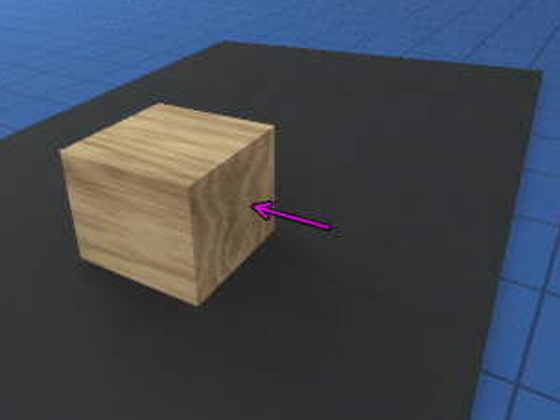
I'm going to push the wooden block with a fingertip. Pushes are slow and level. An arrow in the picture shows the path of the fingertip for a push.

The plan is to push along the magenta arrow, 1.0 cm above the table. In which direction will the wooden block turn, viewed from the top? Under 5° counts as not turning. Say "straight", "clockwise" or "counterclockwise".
counterclockwise
